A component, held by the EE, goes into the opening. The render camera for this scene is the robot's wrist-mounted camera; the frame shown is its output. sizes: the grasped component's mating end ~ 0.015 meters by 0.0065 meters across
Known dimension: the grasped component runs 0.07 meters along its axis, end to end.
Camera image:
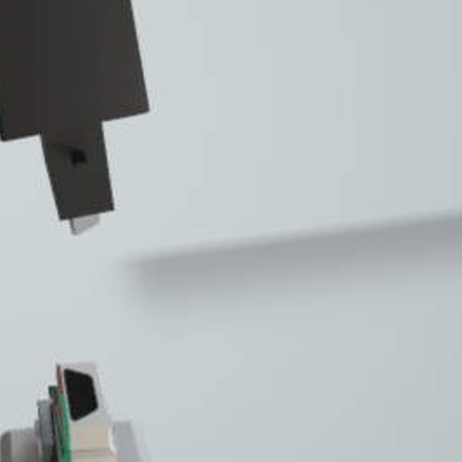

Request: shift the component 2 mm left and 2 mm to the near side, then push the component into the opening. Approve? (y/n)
No. That move goes the wrong way. Tilt the component's rear end 6 degrees right, pivoting on its tip. Move the component 2 mm left and 2 mm to the far side. Then push it straight in.
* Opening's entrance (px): (80, 392)
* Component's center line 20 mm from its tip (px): (68, 134)
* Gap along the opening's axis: 59 mm
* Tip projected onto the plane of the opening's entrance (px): (87, 400)
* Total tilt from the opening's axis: 7 degrees
